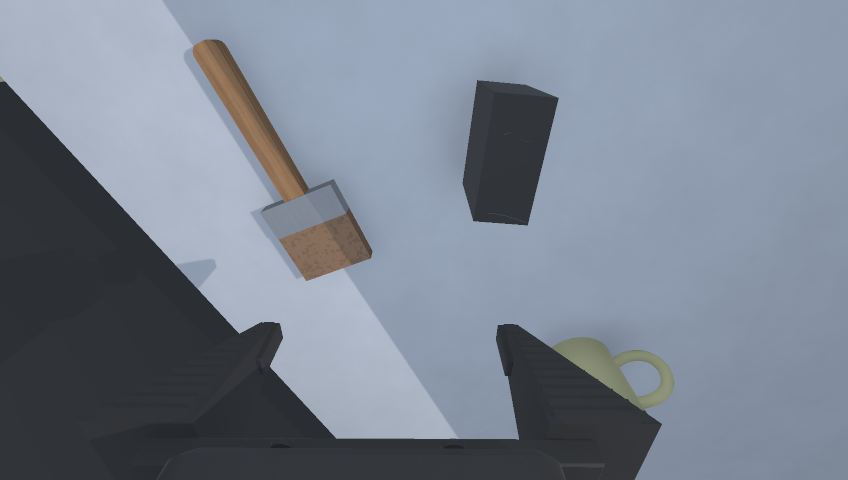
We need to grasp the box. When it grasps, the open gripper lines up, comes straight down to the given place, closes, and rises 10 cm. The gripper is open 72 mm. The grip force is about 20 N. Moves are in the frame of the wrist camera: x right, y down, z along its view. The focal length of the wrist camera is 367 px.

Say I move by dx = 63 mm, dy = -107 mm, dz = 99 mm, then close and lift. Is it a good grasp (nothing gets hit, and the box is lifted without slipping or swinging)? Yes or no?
Yes

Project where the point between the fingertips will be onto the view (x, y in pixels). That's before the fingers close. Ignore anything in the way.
(508, 113)

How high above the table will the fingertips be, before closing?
47 mm

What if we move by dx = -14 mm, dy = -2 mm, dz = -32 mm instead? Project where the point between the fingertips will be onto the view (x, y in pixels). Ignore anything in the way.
(319, 355)

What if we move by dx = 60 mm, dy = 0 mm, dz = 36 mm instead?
(536, 310)

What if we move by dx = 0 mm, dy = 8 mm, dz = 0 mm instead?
(389, 353)

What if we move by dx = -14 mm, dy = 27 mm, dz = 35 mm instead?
(365, 373)
